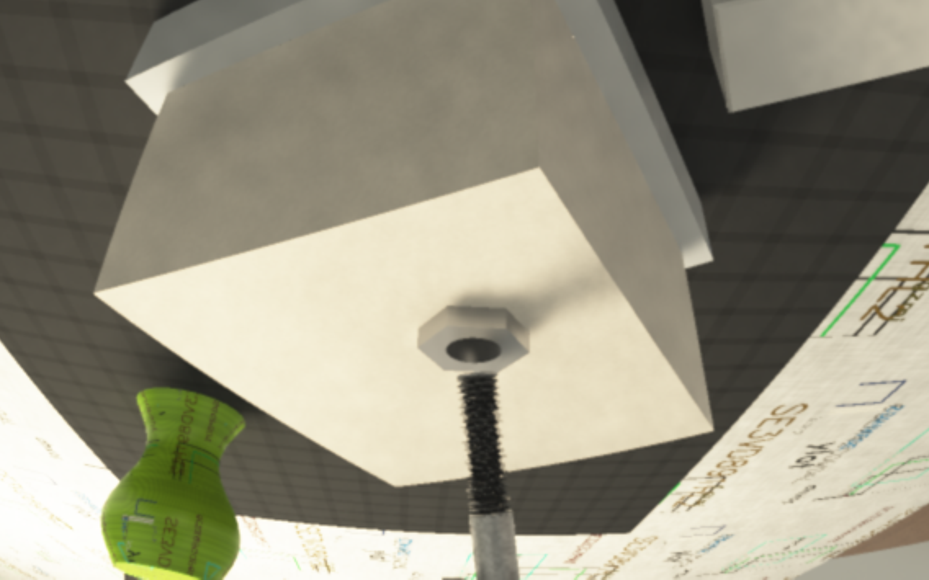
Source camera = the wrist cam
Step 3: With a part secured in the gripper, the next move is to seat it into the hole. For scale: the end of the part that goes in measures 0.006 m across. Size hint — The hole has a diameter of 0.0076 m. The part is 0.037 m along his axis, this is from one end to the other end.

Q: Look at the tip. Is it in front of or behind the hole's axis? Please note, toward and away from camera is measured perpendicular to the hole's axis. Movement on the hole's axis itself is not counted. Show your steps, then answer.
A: Tip at [476, 374], hole at [473, 350]
Gap along the axis ≈ 2.5 mm
Pushed straight in, it lands at [476, 358]
Its miss has a component of 7.5 px away from the viewer
Scale that way ≈ 3.31 px/mm
Offset = 7.5 / 3.31 = 2.3 mm
So: Behind
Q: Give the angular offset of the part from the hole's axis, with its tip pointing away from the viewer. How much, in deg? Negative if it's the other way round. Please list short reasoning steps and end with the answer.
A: If it were straight, the part would be seen about 64° from end-on
It's seen about 85° from end-on
Its back end leans 85 - 64 = 21° away from the viewer, so its tip points toward the viewer
So: -21
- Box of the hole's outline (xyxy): [445, 337, 501, 363]
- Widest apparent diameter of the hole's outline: 56 px
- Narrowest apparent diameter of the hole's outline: 25 px
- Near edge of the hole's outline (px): [473, 337]
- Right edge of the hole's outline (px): [501, 351]
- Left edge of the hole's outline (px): [445, 350]
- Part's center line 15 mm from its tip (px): [487, 482]
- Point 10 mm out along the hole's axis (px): [473, 417]
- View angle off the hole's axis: 62 deg
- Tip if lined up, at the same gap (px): [473, 366]
